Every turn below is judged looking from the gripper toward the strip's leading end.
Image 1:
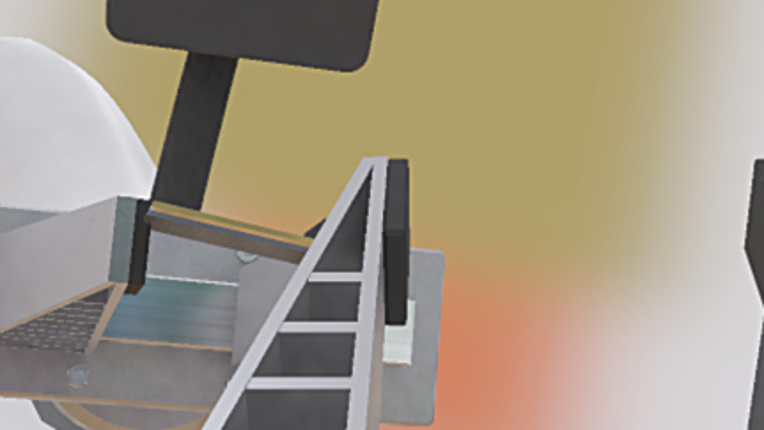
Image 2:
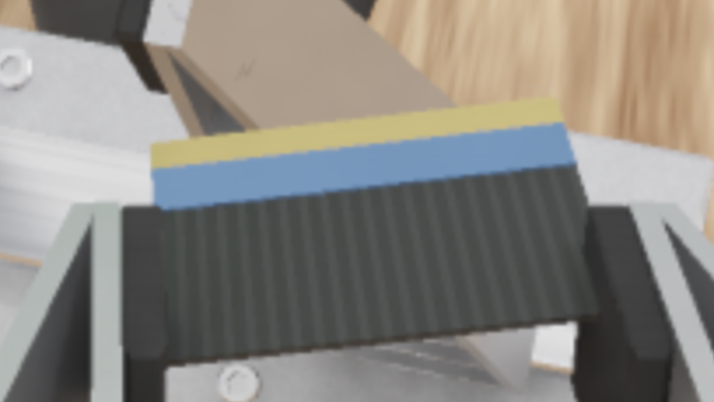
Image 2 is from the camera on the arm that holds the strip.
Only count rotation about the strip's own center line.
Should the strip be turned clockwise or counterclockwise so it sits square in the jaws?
clockwise

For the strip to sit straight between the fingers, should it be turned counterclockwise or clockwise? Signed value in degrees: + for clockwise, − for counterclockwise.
7

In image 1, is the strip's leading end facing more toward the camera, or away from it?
toward
